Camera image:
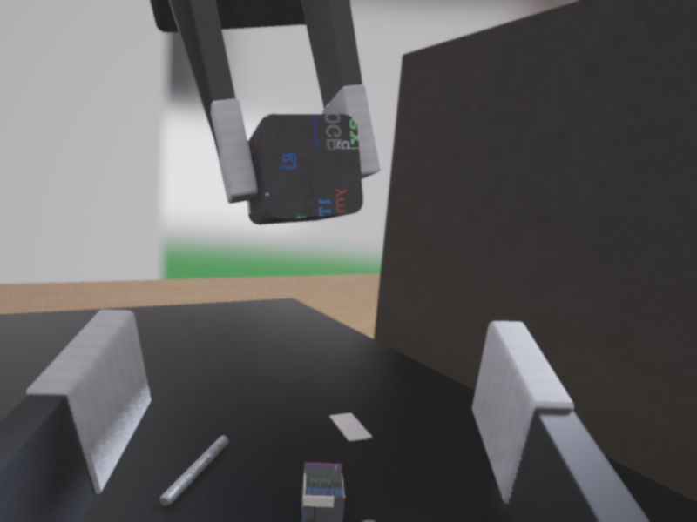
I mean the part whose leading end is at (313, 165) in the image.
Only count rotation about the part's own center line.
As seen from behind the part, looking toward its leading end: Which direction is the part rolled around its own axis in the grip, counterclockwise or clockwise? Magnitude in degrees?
Counterclockwise, 6°
